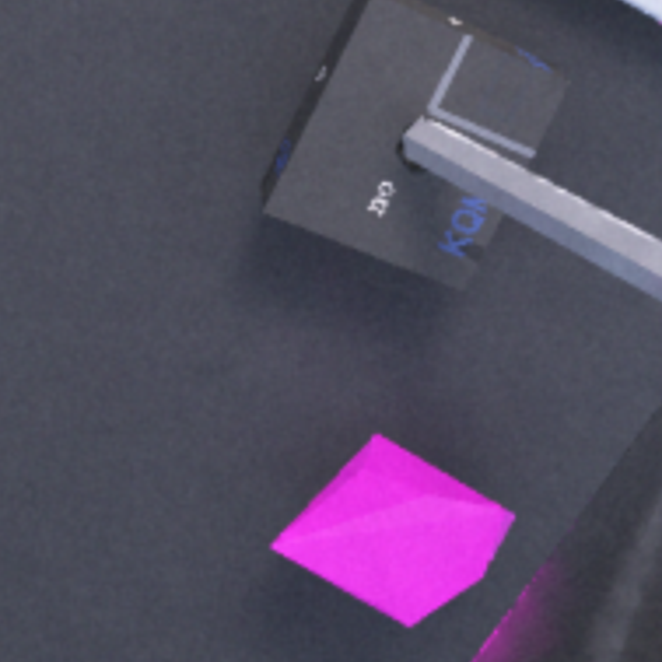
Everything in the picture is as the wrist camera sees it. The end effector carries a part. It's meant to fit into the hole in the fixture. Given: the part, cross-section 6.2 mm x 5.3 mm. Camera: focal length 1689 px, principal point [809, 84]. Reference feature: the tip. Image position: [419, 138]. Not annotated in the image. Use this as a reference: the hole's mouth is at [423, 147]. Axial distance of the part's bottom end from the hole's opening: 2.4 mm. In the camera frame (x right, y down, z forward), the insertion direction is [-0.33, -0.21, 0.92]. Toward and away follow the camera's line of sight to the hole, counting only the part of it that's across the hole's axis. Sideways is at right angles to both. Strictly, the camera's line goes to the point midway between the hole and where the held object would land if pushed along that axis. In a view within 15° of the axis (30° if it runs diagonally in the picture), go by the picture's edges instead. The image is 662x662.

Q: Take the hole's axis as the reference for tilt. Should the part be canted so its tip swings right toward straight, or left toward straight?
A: Right

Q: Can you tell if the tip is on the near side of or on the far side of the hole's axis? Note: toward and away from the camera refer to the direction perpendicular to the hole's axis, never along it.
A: Near side

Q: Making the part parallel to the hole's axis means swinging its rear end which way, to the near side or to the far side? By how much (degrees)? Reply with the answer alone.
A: Near side, 19 degrees

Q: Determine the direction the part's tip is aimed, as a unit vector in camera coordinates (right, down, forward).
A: [-0.73, -0.30, 0.62]

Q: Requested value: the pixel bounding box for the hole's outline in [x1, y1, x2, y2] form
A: [398, 124, 449, 170]

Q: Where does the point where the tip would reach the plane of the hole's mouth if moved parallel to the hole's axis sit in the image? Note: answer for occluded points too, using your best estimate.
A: [417, 134]

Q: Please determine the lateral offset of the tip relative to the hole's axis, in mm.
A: 2.0 mm
